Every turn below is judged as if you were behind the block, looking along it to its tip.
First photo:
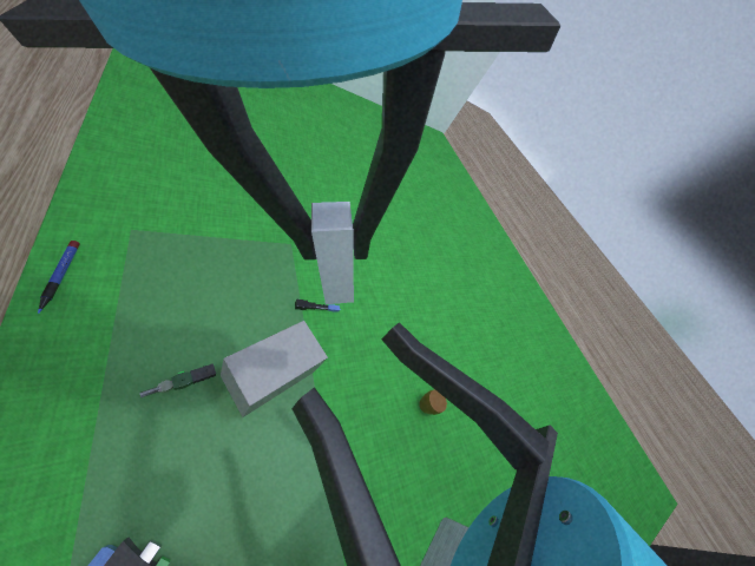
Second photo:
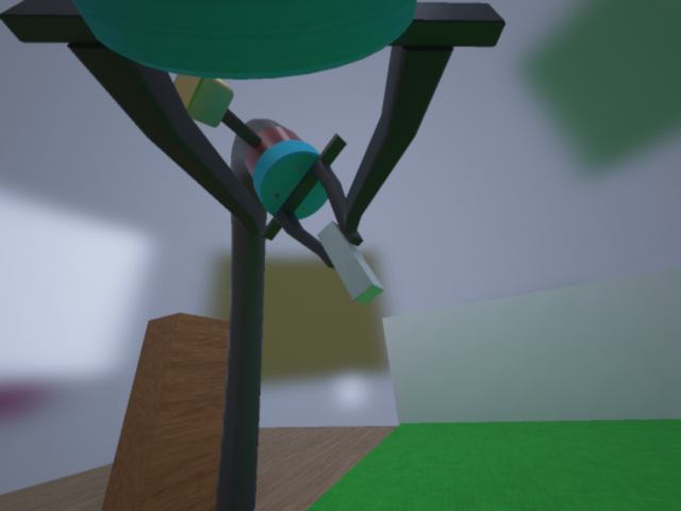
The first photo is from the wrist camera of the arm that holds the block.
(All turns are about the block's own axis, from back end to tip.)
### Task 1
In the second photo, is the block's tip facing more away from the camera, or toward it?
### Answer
Toward

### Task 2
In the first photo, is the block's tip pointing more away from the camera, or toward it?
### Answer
Away
